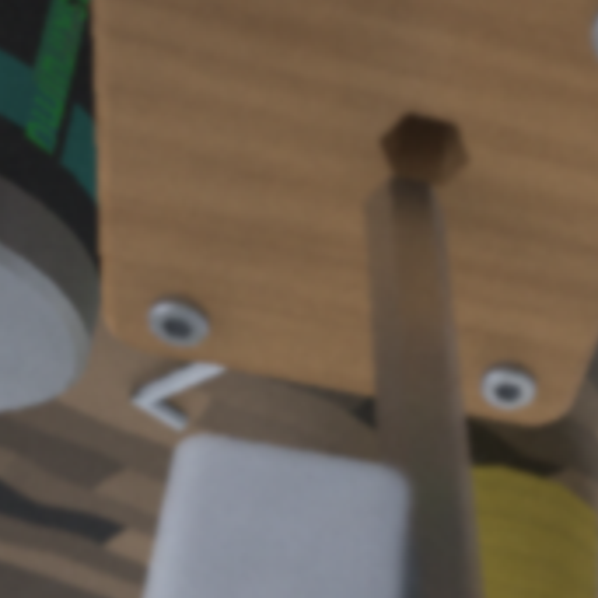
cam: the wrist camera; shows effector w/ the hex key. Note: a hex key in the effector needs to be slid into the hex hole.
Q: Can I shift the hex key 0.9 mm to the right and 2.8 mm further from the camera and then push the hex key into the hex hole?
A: Not yet. That move goes the wrong way. Tilt the hex key's back end 7.0 deg to the left and 4.8 deg further from the camera, pivoting on its tip. Shift the hex key 0.9 mm to the right and 2.8 mm nearer to the camera. Then slide it straight in.
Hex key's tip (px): x=403, y=205
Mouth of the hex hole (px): x=424, y=150
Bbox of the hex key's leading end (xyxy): [365, 173, 441, 235]
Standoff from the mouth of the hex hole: 1.8 mm
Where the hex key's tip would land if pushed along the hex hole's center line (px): x=405, y=184
